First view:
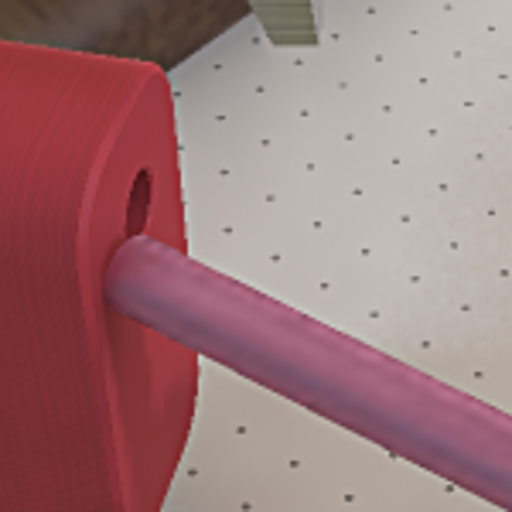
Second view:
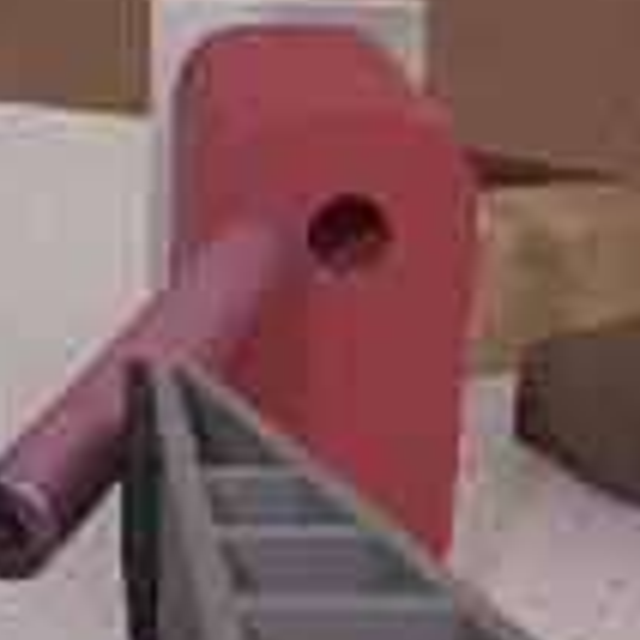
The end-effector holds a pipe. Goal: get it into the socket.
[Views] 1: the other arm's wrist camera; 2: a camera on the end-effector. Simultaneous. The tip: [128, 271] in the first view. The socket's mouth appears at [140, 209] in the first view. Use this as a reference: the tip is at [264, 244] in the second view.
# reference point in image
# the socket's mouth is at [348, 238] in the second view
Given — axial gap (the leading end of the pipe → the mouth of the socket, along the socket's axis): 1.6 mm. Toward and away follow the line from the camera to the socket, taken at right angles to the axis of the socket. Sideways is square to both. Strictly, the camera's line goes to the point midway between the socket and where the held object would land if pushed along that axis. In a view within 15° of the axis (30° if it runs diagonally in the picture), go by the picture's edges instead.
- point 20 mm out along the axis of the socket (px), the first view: [334, 239]
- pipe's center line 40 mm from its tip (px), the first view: [478, 447]
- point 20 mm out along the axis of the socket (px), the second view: [379, 301]
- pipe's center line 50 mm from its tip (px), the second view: [92, 433]
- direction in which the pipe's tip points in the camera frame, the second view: [0.36, -0.34, 0.87]
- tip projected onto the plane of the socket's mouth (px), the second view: [262, 239]
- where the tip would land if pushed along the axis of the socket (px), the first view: [112, 269]
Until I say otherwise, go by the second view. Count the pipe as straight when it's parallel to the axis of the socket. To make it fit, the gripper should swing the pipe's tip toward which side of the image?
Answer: Left
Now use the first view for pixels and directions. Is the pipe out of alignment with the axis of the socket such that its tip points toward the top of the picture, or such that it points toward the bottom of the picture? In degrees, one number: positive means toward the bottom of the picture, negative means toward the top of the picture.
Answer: -16
